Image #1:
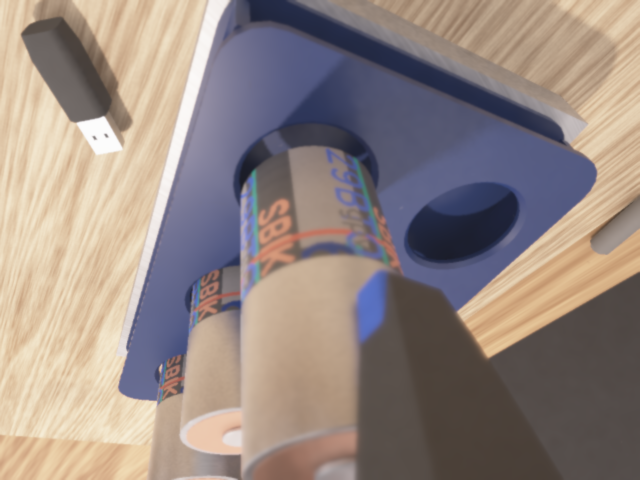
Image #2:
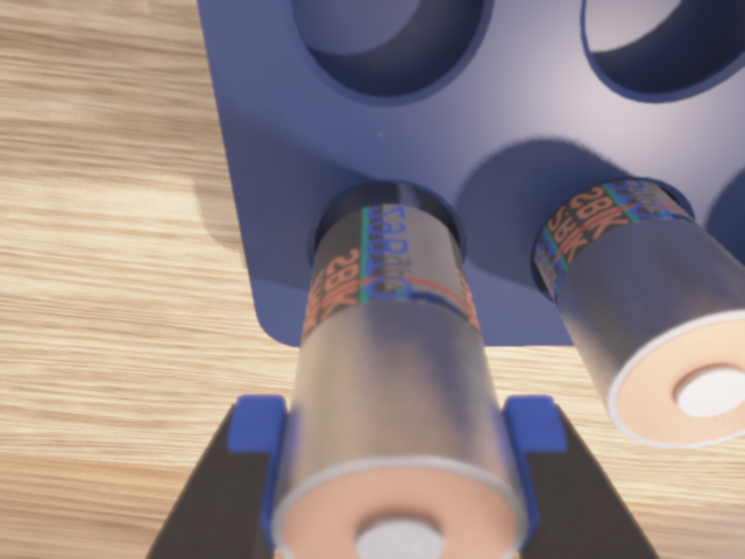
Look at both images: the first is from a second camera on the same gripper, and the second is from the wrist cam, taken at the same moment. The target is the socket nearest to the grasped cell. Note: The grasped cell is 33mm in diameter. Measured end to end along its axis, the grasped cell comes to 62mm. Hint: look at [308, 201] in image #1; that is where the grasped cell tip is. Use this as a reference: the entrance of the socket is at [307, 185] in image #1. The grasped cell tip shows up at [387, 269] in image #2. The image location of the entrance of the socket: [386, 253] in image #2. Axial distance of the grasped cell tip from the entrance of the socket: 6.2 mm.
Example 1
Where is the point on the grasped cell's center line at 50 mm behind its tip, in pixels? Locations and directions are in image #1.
[340, 397]

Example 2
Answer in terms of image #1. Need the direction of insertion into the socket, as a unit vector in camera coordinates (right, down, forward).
[-0.12, -0.72, 0.68]

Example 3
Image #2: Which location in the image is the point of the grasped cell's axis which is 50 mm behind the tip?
[395, 462]

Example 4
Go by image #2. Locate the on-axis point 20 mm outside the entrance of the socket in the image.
[389, 305]

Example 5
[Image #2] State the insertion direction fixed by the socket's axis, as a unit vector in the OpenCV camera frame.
[0.00, -0.58, 0.81]

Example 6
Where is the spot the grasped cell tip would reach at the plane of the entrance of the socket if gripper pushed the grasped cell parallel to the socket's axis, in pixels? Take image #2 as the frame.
[386, 254]

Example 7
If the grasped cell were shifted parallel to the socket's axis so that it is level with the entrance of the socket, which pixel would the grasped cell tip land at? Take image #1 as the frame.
[305, 185]

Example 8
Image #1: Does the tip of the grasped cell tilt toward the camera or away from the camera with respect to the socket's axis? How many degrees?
0°

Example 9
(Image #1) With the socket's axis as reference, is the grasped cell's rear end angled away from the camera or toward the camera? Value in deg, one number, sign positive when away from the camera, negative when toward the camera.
0
